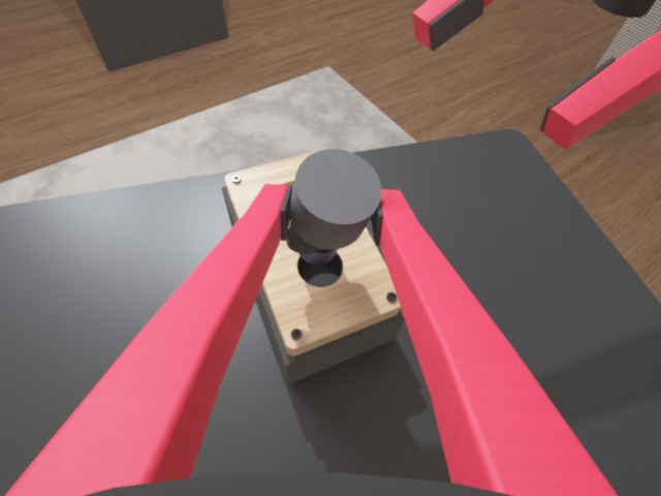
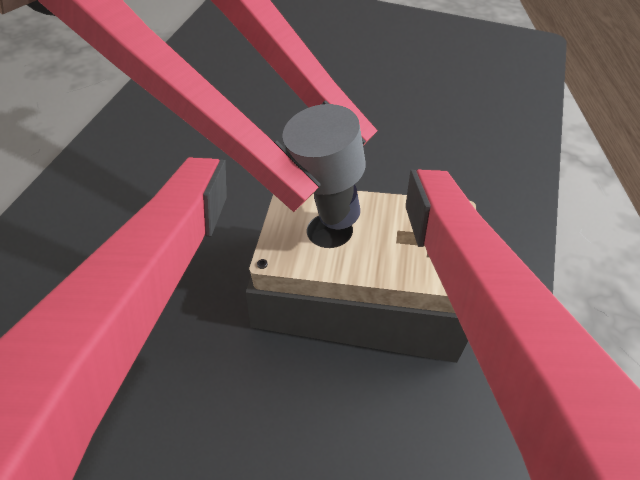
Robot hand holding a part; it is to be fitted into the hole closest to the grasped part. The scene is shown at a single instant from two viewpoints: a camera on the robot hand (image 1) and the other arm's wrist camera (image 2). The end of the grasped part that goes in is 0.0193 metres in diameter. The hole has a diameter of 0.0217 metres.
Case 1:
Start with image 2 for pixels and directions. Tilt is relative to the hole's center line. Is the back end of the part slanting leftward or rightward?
It slants leftward.
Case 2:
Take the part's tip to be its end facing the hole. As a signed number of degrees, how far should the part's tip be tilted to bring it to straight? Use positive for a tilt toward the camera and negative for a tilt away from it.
+2°
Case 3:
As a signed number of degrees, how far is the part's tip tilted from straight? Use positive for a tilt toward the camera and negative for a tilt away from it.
-2°
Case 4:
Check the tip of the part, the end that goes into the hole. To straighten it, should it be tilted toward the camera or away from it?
Toward the camera
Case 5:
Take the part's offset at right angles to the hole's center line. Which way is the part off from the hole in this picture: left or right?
right
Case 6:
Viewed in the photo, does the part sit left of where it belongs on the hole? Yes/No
No
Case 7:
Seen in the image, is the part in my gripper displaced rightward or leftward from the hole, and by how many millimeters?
Rightward, 5.1 mm
